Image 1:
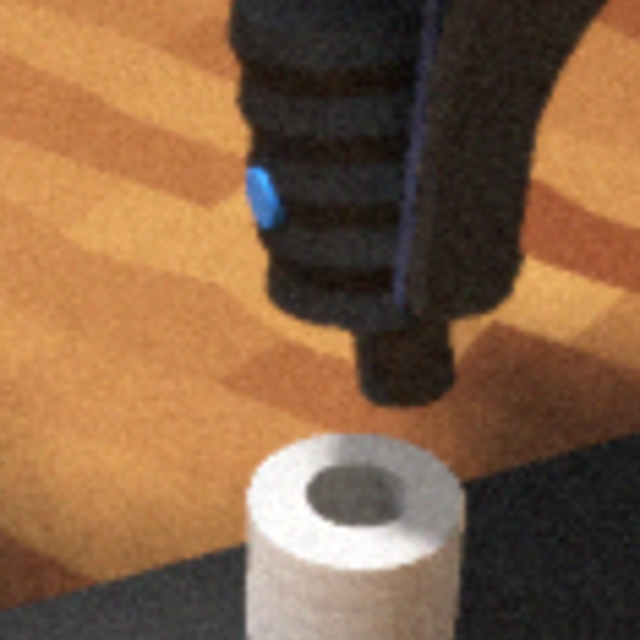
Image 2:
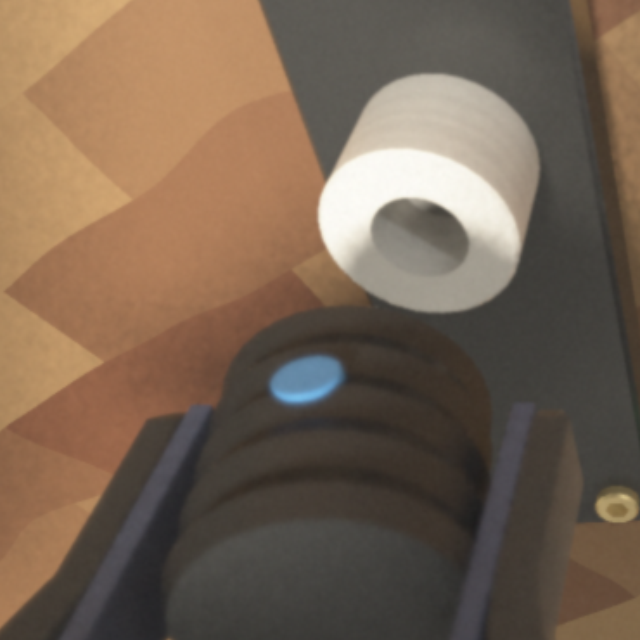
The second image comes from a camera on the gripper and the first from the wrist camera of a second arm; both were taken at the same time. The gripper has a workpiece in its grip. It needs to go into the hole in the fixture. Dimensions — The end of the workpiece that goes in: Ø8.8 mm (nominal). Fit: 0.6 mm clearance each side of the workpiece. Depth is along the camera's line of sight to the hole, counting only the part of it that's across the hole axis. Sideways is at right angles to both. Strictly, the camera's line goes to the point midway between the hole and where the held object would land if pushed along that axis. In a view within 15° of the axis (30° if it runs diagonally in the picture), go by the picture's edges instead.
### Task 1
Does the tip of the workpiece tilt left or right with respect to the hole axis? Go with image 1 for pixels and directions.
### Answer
right
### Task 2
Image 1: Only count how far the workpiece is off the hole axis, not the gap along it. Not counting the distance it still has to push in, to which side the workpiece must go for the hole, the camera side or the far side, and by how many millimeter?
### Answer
To the far side, 0.9 mm.
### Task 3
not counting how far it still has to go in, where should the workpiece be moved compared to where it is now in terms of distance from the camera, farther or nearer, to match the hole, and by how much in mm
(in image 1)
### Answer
farther, 0.9 mm
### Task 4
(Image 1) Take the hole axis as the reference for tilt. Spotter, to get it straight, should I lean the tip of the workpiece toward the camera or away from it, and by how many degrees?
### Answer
Away from the camera, 6.3°
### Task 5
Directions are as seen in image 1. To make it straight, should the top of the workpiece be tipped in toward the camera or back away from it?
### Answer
It should be tipped 6.3 degrees in toward the camera.
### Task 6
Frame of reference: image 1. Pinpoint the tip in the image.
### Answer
(407, 386)
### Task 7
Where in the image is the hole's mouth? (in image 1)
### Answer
(357, 495)
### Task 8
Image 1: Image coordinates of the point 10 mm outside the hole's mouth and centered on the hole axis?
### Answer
(362, 409)
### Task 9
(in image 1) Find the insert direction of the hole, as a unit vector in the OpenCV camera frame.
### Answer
[-0.04, 0.81, 0.59]
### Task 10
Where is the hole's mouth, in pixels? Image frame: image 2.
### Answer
(420, 237)
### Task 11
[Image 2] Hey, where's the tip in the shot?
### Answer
(372, 342)
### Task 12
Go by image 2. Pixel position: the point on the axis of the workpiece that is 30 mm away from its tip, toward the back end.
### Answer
(340, 554)
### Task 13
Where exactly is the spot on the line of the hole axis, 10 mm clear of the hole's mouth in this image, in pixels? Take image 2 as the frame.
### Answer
(399, 295)
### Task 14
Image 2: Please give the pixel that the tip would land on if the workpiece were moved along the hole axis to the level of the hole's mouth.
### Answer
(402, 262)
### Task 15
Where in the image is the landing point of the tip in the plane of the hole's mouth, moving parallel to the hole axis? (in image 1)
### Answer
(398, 503)
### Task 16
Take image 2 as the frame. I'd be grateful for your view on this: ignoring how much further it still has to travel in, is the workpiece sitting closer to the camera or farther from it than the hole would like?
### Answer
farther
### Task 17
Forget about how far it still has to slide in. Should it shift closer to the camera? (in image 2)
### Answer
Yes
